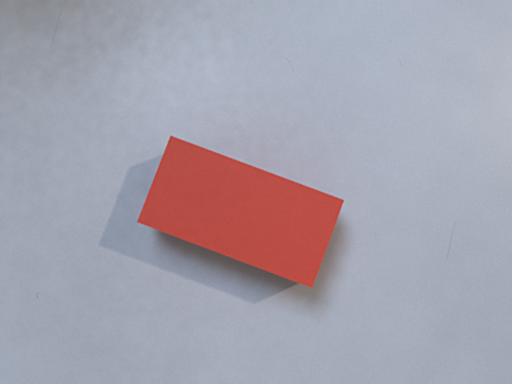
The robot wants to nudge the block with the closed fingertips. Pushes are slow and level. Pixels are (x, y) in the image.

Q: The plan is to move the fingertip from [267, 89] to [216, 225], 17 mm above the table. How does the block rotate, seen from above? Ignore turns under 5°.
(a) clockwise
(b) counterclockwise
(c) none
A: b
